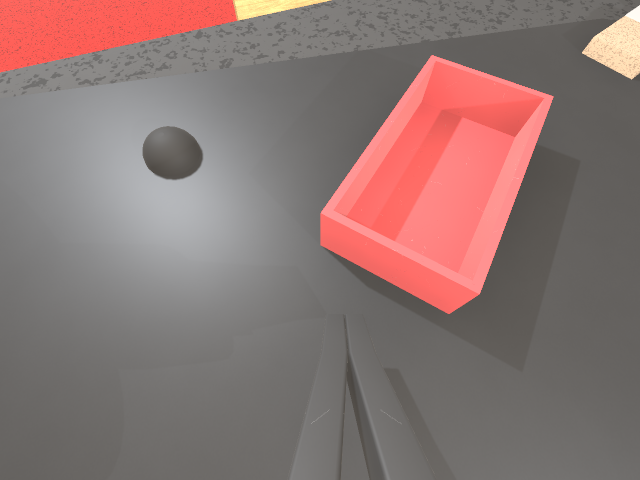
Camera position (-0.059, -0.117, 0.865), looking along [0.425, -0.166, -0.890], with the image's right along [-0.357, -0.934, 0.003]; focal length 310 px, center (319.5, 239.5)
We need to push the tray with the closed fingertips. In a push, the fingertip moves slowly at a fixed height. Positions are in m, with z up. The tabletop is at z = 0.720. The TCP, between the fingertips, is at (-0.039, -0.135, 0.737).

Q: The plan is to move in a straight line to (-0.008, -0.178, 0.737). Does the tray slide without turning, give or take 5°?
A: Yes.
